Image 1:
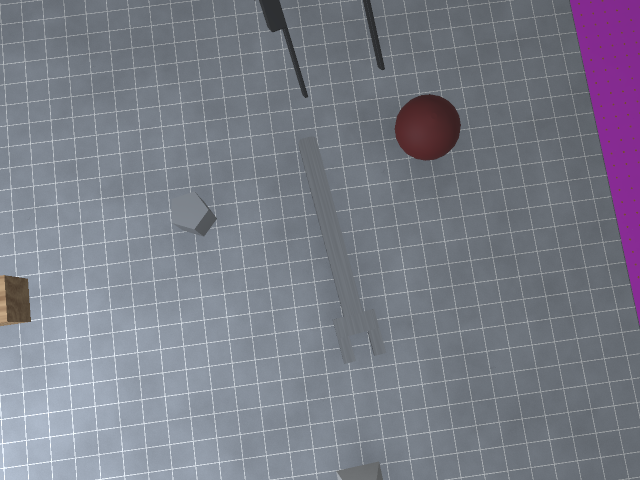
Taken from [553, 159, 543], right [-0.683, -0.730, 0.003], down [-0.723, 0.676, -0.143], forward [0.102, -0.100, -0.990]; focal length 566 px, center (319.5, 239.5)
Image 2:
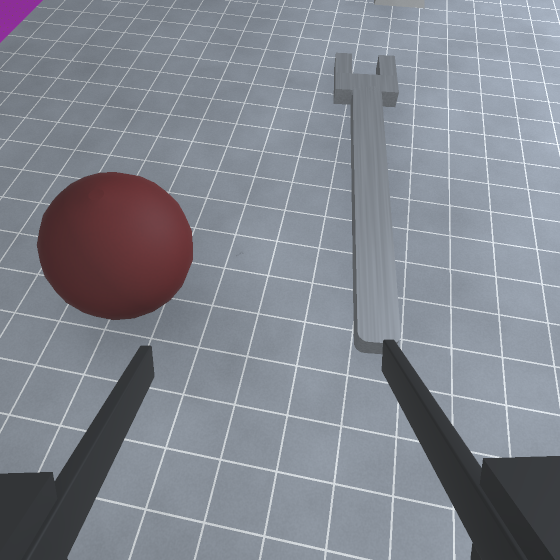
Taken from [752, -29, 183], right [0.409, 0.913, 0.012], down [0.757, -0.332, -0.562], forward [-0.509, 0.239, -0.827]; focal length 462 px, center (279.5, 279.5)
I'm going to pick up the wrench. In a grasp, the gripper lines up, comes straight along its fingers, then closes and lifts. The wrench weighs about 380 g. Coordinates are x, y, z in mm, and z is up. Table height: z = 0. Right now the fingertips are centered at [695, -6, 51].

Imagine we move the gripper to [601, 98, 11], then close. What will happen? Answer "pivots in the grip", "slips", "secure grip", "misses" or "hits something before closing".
secure grip
